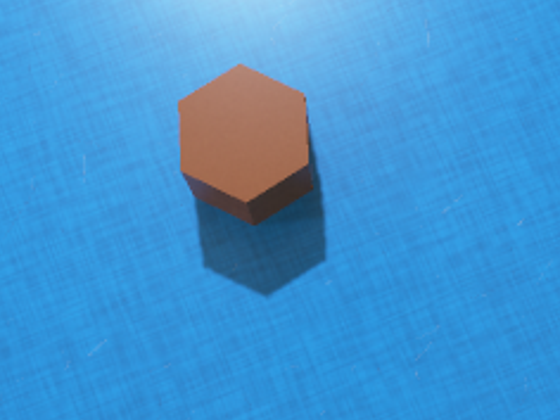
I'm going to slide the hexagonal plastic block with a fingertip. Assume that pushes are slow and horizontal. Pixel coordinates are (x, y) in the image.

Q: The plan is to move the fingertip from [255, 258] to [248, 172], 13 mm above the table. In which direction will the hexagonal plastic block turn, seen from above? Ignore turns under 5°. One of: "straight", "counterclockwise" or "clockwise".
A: straight
